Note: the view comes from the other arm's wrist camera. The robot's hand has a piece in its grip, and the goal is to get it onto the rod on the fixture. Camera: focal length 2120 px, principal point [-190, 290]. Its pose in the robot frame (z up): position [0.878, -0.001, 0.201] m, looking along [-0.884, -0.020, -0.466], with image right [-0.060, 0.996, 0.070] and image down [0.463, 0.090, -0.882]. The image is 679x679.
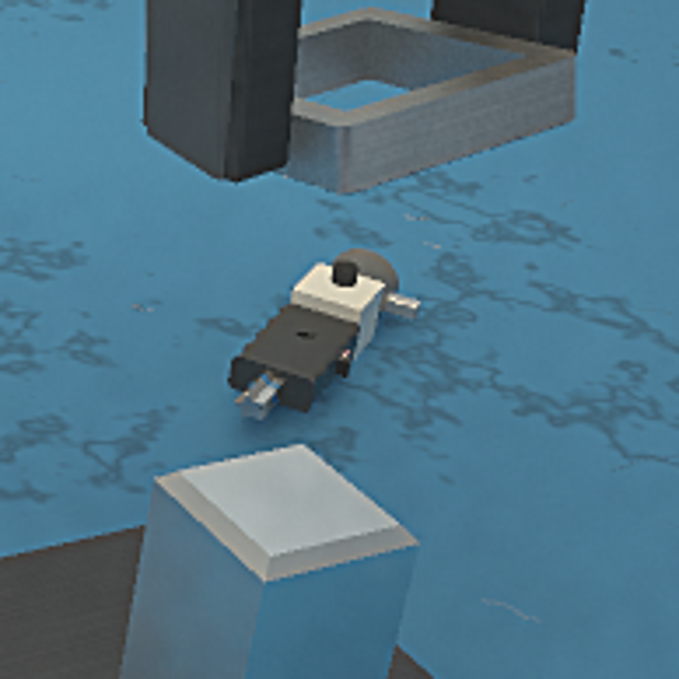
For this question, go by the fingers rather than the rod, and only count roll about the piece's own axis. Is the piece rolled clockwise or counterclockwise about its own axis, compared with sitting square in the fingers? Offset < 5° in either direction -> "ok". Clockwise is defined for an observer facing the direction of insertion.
ok

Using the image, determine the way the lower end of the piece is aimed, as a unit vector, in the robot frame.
[0.10, 0.20, -0.97]

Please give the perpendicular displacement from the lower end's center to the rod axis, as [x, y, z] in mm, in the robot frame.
[-7.5, 2.5, 0.0]

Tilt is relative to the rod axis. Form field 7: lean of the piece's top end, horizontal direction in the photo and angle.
Left, 13°

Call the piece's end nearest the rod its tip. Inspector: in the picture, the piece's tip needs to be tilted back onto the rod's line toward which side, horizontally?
Left

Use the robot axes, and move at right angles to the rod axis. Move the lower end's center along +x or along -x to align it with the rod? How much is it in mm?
-x, 7 mm

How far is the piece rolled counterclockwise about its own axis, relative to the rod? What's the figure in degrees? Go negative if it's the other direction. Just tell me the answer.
3

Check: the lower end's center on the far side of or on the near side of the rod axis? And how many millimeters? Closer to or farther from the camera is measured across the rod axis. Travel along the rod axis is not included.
near side, 8 mm

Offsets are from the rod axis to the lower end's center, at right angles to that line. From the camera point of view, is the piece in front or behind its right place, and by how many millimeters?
In front, 8 mm

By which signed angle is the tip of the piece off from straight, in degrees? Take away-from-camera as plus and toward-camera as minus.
-3°

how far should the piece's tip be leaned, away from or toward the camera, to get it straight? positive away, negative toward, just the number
+3°

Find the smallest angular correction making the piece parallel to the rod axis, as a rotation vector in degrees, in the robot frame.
[-11, 6, 0]

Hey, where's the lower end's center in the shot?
[359, 126]

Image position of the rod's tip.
[287, 497]

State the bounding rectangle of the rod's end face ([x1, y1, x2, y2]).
[177, 443, 400, 556]

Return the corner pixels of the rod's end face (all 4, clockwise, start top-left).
[177, 471], [302, 443], [400, 524], [270, 556]

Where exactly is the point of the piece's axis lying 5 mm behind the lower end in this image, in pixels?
[358, 83]

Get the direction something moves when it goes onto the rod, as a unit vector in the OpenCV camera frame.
[-0.07, 0.88, 0.47]

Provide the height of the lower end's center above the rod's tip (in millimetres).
54 mm

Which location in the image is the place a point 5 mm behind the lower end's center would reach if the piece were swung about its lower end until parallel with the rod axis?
[368, 84]

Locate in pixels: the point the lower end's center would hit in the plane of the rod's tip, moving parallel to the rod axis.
[275, 528]
